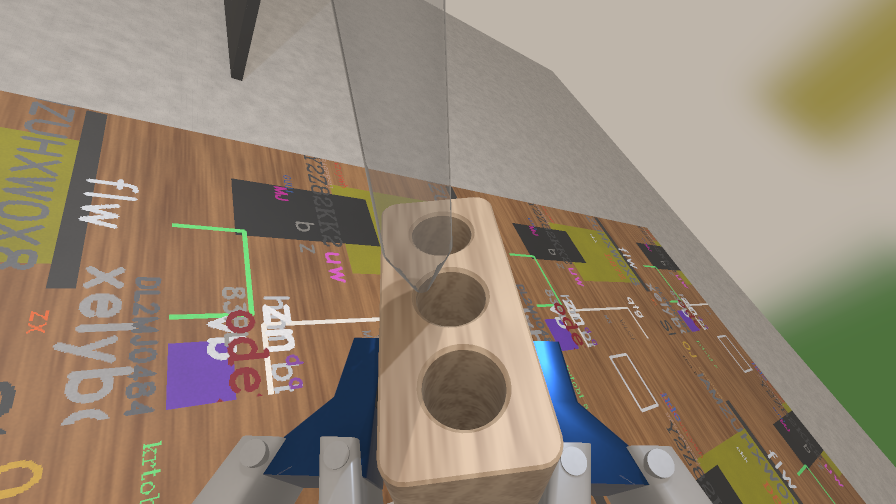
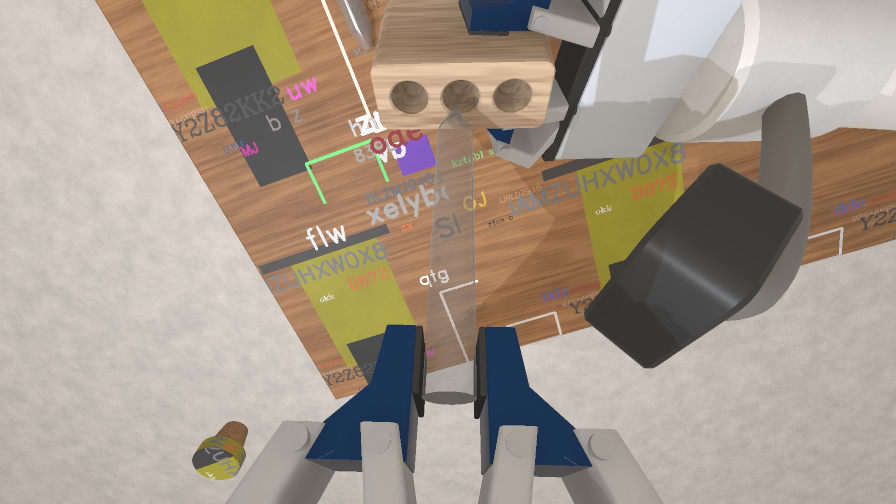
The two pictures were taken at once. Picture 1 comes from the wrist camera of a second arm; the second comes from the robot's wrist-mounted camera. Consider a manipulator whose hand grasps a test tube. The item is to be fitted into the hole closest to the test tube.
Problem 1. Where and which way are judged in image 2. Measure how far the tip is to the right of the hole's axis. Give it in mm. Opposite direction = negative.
-2

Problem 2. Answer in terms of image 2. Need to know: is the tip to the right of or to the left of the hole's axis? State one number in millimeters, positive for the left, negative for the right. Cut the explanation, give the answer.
2

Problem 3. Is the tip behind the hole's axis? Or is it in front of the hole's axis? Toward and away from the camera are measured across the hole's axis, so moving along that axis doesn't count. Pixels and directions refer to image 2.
behind

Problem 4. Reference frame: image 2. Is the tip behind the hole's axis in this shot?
yes

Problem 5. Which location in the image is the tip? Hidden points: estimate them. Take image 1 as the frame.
[422, 286]

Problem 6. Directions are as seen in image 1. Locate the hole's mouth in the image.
[450, 295]

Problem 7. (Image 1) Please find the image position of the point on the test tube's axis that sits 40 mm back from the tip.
[397, 77]

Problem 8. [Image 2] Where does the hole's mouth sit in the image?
[460, 98]

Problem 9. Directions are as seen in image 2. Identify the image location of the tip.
[455, 112]

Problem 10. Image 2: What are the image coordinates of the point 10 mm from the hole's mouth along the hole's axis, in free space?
[460, 116]

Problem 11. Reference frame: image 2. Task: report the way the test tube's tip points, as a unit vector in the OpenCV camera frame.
[0.02, -0.83, 0.56]

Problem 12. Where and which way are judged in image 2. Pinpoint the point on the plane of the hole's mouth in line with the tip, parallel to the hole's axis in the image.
[455, 111]

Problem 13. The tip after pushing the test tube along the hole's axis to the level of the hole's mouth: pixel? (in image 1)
[422, 289]

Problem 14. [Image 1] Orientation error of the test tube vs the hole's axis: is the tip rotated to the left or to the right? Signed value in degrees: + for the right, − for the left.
0.0

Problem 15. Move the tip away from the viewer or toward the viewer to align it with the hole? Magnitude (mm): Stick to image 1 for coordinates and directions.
toward, 2 mm

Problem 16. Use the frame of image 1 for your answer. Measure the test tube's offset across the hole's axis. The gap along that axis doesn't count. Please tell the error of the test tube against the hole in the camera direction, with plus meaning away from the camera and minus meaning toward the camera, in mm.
+2 mm
